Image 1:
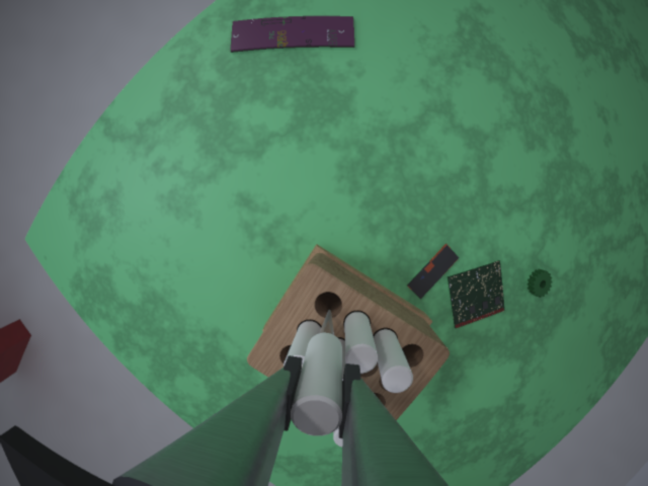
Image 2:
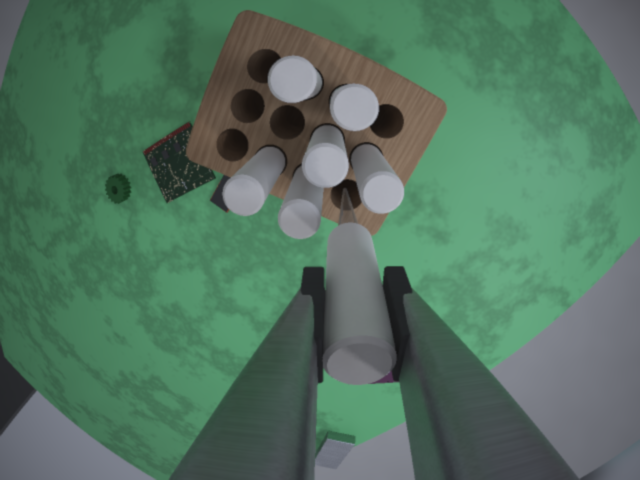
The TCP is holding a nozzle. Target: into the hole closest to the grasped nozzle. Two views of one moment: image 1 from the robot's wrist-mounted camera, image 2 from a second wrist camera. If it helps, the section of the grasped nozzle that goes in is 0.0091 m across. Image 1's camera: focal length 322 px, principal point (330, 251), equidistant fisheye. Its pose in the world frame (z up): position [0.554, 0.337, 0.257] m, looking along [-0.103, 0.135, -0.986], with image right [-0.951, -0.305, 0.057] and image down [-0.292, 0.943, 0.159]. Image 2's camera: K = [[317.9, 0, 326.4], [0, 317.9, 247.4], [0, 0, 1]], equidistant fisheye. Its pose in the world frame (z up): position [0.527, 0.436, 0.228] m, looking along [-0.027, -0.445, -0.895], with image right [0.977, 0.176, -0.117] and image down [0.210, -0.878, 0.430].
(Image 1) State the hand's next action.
Shift the nozzle 3.2 mm closer to the camera. Then push it straight in.

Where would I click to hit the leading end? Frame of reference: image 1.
(329, 311)

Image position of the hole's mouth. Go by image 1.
(328, 305)

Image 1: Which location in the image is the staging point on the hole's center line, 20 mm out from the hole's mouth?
(326, 315)

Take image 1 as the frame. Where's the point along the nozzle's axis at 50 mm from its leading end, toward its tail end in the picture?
(325, 343)

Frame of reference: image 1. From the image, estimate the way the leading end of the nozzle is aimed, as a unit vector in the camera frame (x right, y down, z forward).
[0.03, -0.10, 0.99]

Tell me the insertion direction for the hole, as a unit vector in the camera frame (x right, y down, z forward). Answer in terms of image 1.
[0.04, -0.10, 0.99]

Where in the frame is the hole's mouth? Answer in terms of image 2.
(347, 195)

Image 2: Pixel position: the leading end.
(344, 189)

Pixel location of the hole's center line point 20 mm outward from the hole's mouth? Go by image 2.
(349, 210)

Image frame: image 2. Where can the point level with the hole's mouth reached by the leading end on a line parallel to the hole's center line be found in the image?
(344, 188)

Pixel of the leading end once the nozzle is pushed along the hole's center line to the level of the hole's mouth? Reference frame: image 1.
(329, 310)
